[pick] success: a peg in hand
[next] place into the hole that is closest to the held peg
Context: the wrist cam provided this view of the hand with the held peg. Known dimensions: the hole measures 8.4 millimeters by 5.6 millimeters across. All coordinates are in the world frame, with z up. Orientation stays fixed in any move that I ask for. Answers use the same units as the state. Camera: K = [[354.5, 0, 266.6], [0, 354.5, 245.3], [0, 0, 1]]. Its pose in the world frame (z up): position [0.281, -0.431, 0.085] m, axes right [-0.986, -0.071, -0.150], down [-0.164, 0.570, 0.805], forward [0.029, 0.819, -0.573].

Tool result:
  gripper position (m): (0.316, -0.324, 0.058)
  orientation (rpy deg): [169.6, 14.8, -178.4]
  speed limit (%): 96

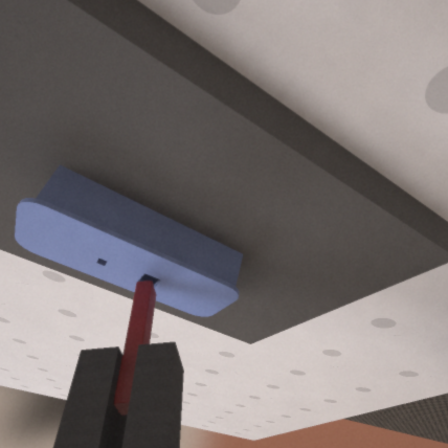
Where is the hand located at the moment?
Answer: (0.316, -0.324, 0.058)
